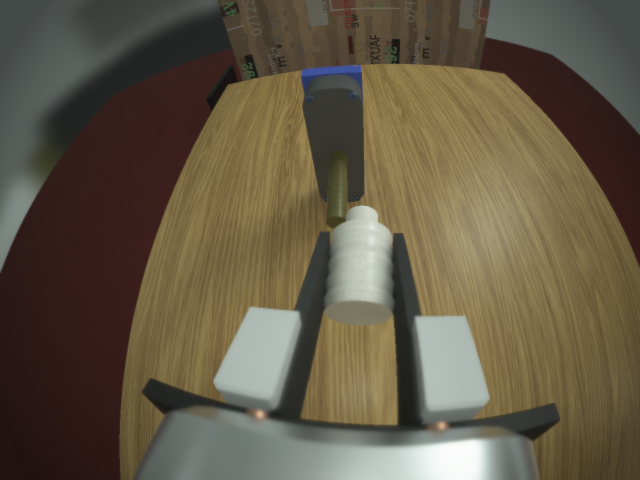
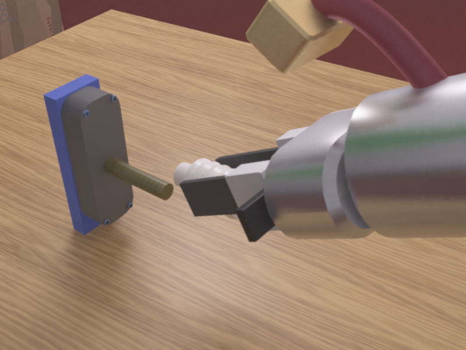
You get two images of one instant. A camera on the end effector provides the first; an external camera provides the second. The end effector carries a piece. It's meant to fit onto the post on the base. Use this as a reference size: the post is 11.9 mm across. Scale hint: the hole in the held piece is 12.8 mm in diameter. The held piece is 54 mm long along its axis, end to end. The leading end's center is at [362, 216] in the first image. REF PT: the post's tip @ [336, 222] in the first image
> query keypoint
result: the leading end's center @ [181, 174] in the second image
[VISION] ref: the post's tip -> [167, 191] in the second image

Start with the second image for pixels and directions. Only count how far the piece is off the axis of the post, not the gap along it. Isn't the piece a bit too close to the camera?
No

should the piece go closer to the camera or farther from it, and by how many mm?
closer to the camera, 5.1 mm

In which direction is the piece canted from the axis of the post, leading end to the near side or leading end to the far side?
far side

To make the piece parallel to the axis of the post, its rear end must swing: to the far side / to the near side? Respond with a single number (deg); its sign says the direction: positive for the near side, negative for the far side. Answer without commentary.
-6
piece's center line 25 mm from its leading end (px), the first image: [361, 255]
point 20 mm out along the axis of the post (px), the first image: [335, 254]
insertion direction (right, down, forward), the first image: [0.06, -0.85, 0.52]
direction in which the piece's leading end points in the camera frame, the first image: [0.12, -0.79, 0.60]
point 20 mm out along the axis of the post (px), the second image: [190, 202]
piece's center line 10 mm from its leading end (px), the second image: [192, 178]
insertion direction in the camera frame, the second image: [-0.80, -0.34, 0.50]
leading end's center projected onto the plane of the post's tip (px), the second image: [180, 173]
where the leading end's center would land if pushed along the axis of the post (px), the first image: [362, 214]
